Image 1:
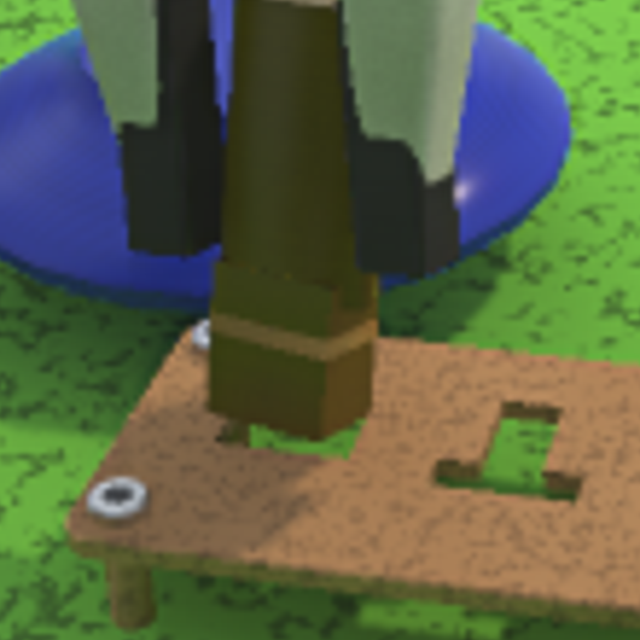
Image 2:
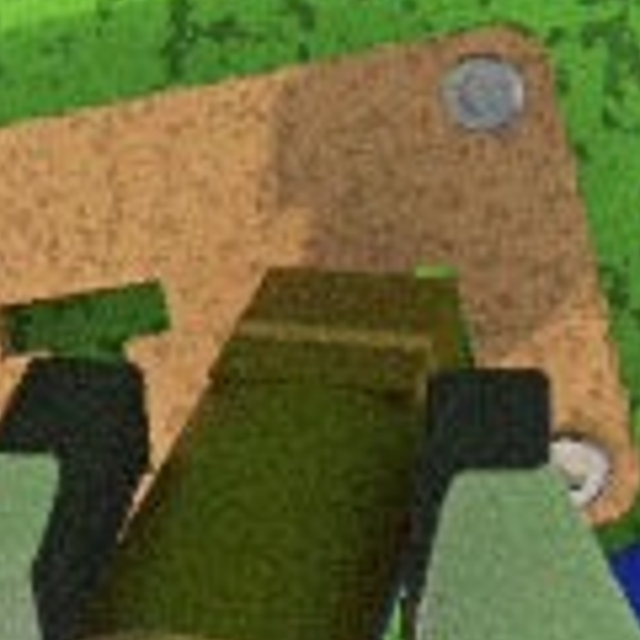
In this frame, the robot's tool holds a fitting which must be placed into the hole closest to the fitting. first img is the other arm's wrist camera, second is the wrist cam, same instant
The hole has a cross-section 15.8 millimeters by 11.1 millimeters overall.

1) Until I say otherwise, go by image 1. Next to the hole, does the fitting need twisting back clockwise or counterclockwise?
counterclockwise
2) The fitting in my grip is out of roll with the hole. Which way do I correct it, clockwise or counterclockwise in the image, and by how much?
Counterclockwise, by 15°.
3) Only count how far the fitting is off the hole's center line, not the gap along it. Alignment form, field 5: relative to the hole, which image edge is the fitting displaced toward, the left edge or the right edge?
Left edge
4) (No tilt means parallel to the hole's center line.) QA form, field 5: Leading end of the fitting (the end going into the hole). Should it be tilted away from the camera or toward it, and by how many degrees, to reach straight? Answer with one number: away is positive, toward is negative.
14°
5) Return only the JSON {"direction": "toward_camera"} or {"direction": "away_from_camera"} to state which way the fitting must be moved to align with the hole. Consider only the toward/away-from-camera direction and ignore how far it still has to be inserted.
{"direction": "away_from_camera"}
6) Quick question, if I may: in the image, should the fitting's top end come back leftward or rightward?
It should come back 8° leftward.
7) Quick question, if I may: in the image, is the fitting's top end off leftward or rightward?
It is off 8° rightward.
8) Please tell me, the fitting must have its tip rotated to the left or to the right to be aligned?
To the right.
